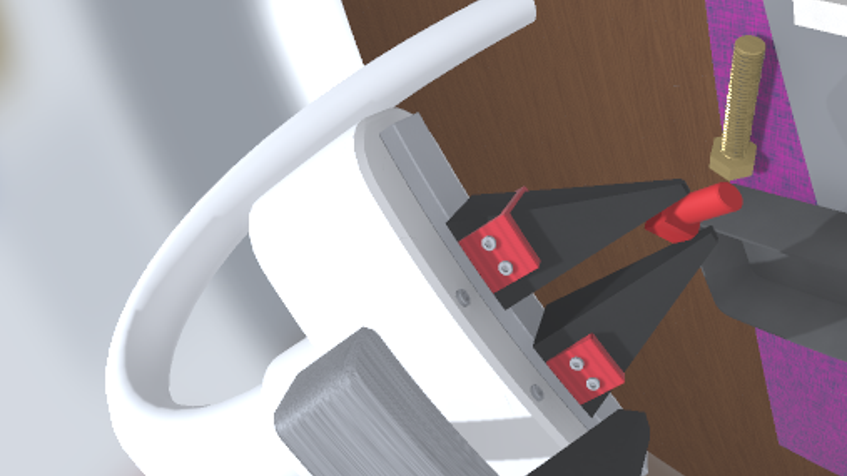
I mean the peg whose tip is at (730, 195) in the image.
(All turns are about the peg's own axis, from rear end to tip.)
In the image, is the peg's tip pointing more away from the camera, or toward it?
Toward
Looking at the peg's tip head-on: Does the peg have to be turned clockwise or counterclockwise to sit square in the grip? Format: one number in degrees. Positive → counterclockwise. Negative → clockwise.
-32
